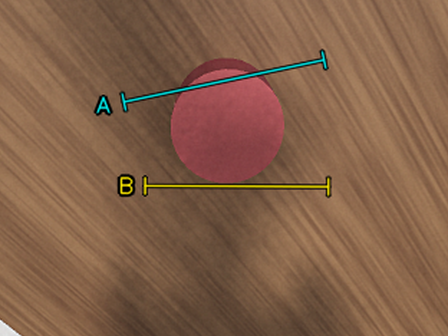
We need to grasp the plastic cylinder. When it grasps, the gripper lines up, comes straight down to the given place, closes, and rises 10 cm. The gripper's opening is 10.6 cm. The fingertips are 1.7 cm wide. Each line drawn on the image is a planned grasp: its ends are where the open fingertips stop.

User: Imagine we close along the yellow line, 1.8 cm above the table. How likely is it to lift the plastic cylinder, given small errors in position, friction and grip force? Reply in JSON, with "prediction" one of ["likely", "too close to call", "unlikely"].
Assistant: {"prediction": "unlikely"}
